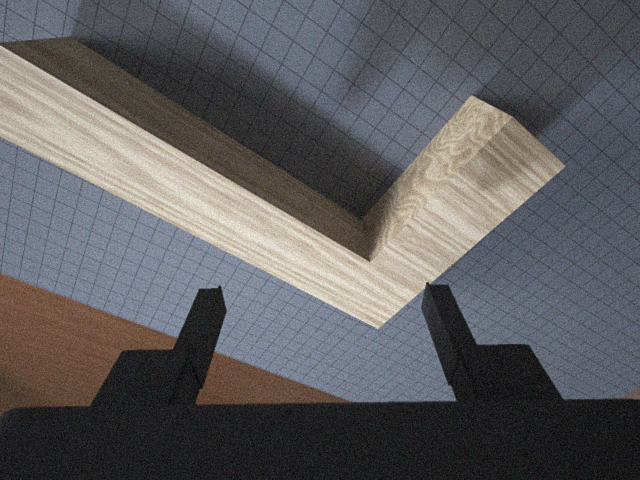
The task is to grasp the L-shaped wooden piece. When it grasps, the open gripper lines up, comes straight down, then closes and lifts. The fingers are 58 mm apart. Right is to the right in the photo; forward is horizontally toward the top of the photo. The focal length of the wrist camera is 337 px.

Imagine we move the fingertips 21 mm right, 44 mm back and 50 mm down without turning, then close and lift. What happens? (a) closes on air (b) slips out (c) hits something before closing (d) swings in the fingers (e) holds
b

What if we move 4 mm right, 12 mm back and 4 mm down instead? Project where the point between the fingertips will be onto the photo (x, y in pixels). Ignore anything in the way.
[335, 316]

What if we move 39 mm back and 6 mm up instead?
[323, 392]
